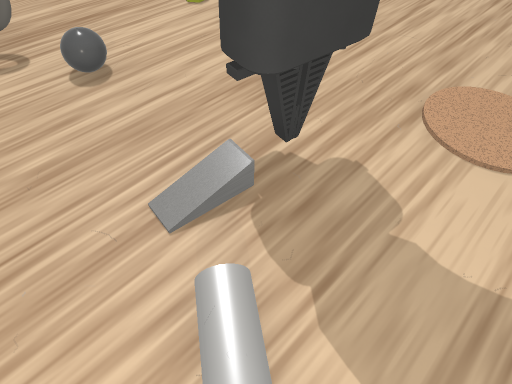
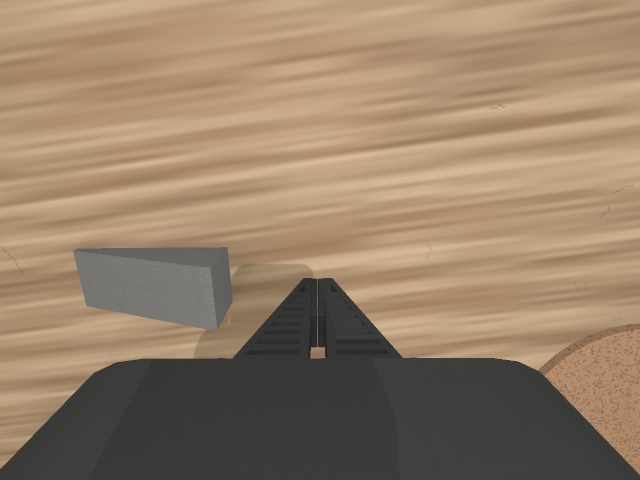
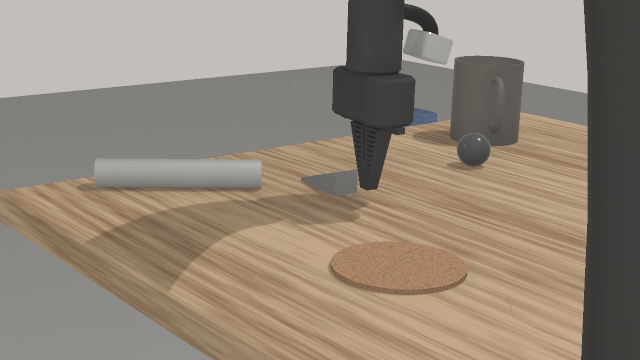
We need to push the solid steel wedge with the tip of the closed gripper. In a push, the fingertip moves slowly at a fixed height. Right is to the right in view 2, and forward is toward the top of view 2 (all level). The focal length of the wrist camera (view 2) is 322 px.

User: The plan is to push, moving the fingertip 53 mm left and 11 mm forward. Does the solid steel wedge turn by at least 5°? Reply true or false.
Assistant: true
